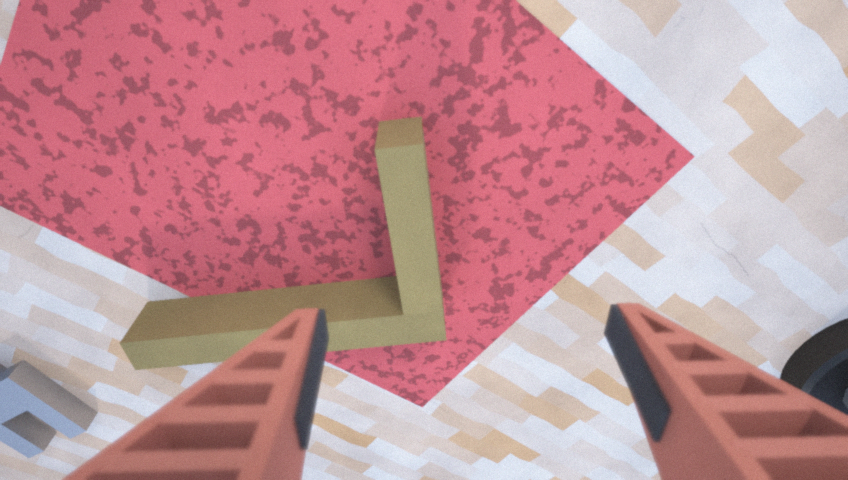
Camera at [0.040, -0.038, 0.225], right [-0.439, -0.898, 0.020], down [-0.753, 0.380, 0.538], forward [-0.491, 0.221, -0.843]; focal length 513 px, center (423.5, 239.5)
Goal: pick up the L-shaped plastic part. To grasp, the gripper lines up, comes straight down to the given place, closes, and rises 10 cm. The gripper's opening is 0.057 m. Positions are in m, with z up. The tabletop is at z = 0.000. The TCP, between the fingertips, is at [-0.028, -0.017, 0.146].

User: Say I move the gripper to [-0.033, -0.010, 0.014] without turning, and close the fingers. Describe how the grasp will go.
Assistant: It's held firmly, and lifts cleanly.

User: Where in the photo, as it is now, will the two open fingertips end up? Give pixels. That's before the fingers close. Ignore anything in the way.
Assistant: [364, 129] and [497, 127]
